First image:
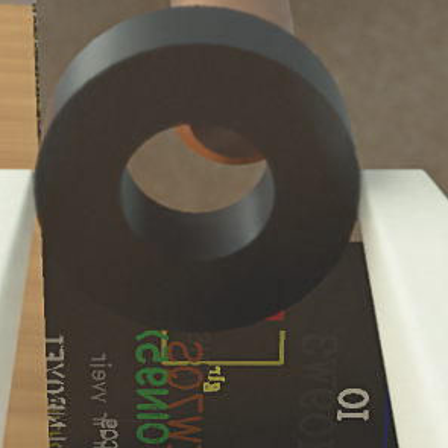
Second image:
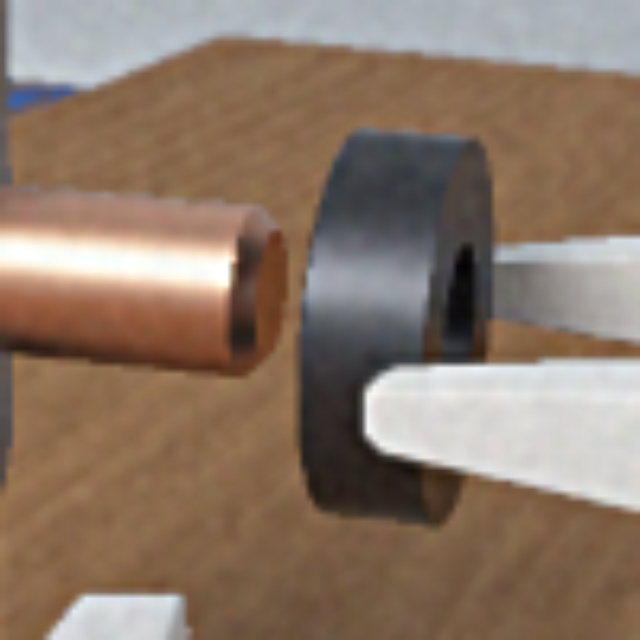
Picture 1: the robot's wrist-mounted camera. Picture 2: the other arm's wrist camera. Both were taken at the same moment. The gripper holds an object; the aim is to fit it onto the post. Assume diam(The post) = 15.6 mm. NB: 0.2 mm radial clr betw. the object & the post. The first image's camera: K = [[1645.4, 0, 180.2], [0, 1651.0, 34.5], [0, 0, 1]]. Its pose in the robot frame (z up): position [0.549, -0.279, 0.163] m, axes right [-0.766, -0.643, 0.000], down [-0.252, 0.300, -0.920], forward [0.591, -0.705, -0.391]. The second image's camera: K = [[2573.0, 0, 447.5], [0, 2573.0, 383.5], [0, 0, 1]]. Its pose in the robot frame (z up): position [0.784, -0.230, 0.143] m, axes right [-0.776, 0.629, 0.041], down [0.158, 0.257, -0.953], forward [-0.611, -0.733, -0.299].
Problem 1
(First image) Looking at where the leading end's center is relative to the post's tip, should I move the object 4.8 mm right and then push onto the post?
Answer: Yes. It's already straight, so go ahead.
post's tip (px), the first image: (237, 112)
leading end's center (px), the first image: (196, 148)
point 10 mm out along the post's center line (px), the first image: (240, 152)
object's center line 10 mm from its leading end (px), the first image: (197, 191)
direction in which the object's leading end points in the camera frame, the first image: [0.00, -0.39, 0.92]
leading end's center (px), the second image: (343, 322)
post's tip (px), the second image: (271, 294)
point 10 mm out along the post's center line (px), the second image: (379, 304)
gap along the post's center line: 7.8 mm
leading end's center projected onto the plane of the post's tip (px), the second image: (258, 314)
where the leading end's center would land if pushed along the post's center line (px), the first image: (196, 117)

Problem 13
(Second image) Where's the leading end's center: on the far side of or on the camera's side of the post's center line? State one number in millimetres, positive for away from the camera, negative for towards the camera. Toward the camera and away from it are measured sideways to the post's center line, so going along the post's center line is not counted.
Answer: -4.4
